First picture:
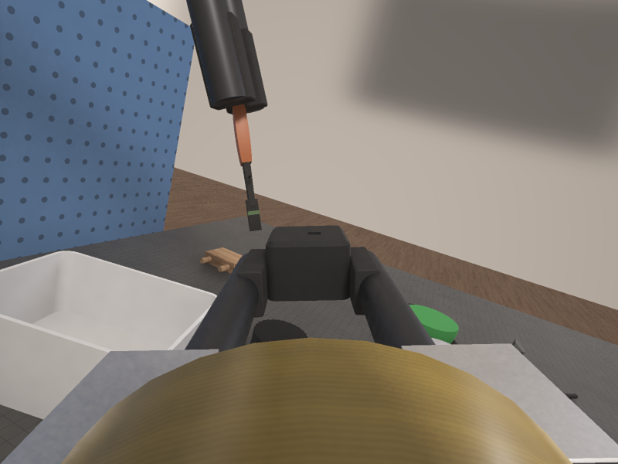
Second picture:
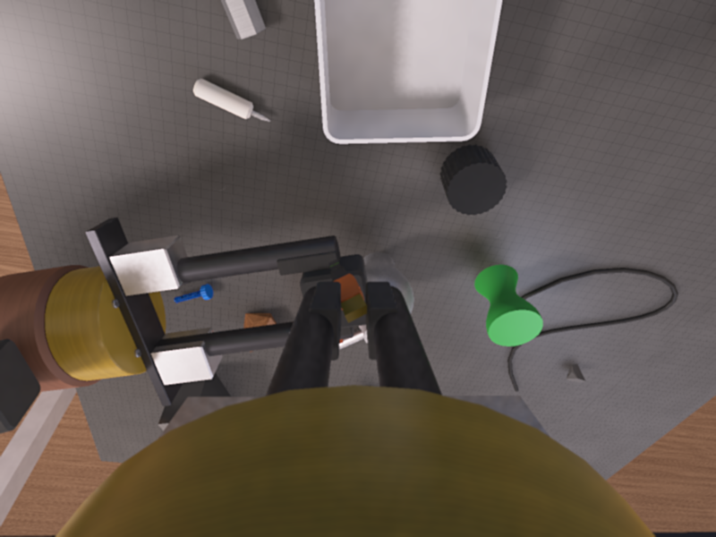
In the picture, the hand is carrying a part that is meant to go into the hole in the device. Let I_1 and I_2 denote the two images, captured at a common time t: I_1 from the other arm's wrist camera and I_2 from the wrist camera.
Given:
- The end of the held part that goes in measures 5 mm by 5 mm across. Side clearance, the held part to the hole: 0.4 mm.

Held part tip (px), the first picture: (255, 230)
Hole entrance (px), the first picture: (314, 233)
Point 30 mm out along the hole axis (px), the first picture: (313, 163)
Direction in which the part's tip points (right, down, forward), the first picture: [0.14, 0.99, 0.02]
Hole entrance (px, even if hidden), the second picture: (334, 308)
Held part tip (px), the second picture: (334, 264)
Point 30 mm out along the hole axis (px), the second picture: (331, 339)
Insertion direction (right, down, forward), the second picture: [0.00, -0.41, 0.91]
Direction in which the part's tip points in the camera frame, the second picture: [-0.16, -0.27, 0.95]
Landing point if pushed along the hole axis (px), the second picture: (334, 264)
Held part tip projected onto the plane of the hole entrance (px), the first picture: (255, 232)
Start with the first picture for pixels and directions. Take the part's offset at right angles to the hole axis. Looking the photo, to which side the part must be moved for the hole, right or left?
Right
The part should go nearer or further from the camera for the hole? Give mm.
Nearer, 6.5 mm.
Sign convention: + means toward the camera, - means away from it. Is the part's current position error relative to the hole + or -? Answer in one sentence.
The error is -.
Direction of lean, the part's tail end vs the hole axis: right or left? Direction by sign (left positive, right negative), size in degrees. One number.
6.1
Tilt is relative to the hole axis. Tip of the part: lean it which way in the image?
Left
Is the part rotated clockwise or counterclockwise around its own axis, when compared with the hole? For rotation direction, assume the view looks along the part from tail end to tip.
Counterclockwise
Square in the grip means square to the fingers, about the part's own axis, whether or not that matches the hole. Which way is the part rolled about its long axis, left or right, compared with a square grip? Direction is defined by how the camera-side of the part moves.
Right
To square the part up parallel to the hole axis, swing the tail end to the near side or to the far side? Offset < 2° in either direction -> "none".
Near side
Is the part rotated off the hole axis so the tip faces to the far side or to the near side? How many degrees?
Near side, 11.2°
